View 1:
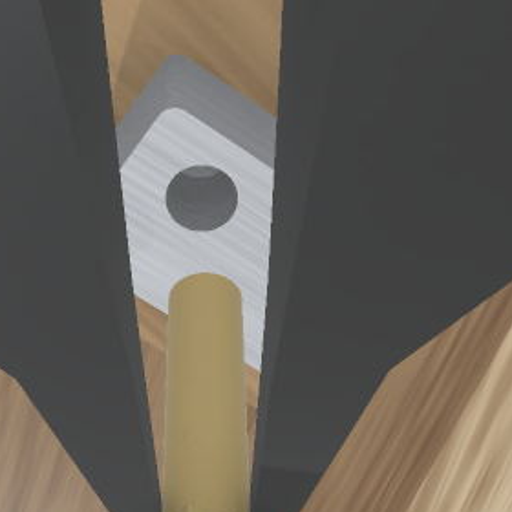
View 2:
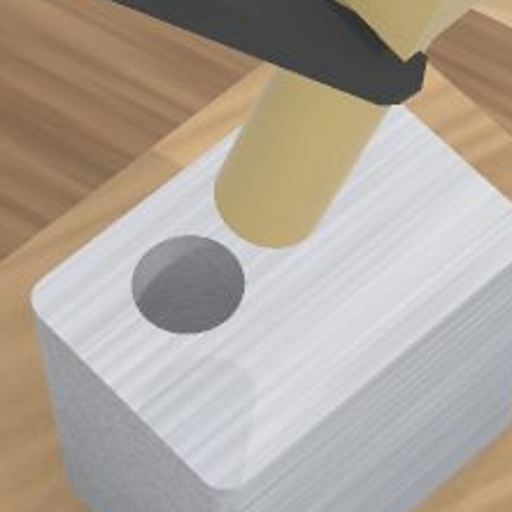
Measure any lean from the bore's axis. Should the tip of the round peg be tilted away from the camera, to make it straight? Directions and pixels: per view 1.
Yes

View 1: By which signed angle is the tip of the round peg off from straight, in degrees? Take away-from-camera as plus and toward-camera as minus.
-16°

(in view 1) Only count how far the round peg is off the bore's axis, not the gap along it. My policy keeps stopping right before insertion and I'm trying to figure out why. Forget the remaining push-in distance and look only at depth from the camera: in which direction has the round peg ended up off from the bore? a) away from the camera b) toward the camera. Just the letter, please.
a

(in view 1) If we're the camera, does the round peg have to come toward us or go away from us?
toward us
